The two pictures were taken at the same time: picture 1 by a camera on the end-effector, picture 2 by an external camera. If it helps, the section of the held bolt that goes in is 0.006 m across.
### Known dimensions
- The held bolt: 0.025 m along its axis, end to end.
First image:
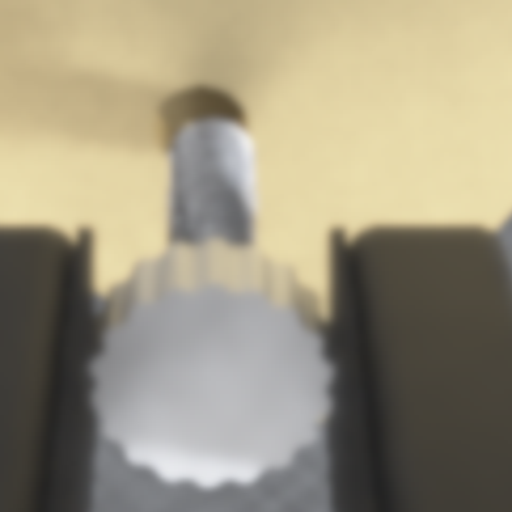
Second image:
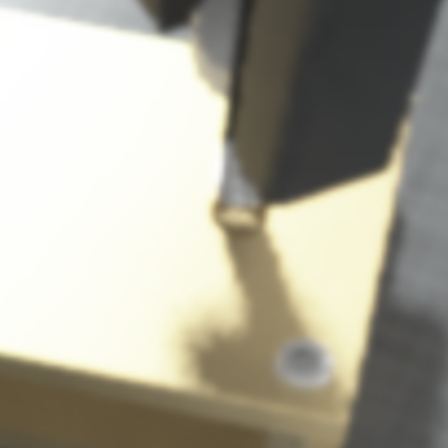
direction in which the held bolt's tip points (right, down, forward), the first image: [0.00, -0.35, 0.94]
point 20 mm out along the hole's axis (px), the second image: (257,92)
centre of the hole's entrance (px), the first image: (200,127)
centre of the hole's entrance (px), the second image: (239,212)
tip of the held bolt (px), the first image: (211,154)
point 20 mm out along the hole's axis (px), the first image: (199,295)
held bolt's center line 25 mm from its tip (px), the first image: (211,383)
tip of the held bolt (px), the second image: (240,187)
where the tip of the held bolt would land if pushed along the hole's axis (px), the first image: (211,129)
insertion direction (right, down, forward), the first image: [0.00, -0.35, 0.94]
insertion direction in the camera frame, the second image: [0.01, 0.54, 0.84]
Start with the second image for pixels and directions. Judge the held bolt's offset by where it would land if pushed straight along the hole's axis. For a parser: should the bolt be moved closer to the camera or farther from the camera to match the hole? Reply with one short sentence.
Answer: It should be moved closer to the camera.
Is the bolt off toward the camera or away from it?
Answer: away
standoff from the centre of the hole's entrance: 3 mm
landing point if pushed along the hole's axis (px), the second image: (237,207)
